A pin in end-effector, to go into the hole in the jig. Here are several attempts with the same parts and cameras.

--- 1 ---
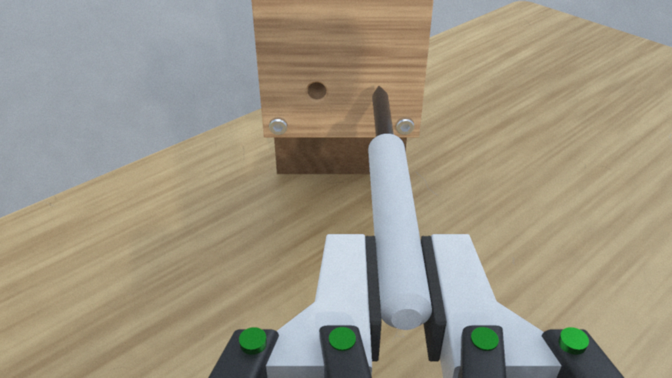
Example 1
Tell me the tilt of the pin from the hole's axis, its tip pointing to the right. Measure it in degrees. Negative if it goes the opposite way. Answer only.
0

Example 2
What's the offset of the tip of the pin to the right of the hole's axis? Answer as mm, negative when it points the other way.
20.2

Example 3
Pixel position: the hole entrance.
(316, 91)

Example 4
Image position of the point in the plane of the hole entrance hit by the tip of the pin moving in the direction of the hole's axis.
(377, 78)

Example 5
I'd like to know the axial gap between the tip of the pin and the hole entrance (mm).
5.6 mm

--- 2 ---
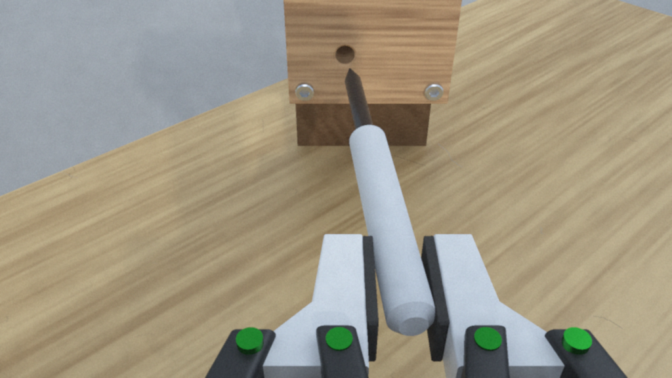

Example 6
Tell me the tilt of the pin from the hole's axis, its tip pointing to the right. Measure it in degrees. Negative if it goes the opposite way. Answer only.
-6

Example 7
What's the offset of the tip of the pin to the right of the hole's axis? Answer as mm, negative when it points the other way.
1.4

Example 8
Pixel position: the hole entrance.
(345, 55)

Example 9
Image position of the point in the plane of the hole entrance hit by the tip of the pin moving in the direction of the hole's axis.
(349, 54)

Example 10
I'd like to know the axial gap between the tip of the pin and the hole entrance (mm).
10.0 mm

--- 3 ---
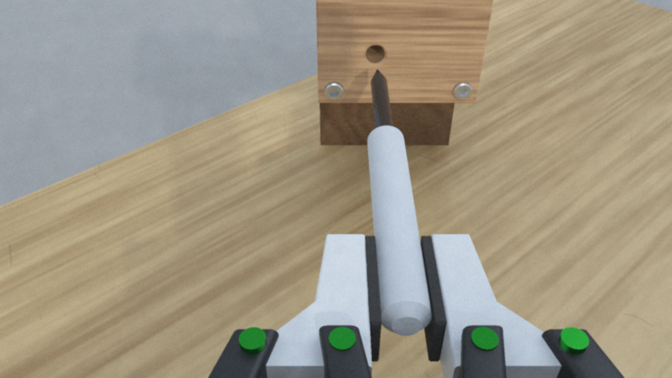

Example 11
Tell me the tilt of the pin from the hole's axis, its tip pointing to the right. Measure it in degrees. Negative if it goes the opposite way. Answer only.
0

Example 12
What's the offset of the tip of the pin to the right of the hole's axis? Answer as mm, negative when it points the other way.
0.1

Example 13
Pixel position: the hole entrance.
(375, 55)

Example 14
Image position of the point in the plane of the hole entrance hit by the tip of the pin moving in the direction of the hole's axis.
(375, 54)

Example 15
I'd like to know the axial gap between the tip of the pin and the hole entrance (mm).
10.7 mm

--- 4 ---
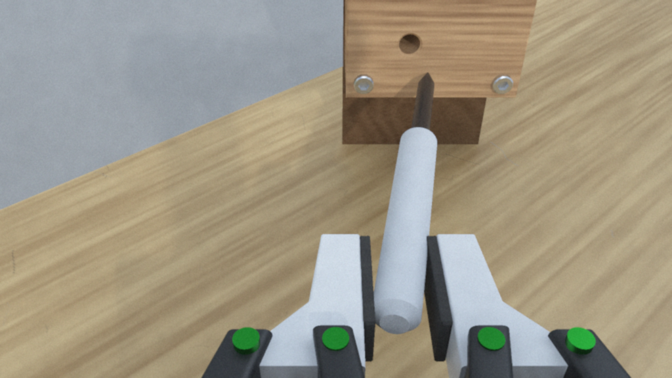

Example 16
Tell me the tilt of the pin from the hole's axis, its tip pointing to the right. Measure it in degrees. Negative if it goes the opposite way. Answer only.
10

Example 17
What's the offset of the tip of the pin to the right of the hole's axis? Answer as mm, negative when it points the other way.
3.3

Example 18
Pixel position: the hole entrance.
(409, 45)

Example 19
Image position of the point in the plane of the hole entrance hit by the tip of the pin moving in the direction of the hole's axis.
(427, 73)

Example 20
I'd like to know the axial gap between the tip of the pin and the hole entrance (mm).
0.2 mm
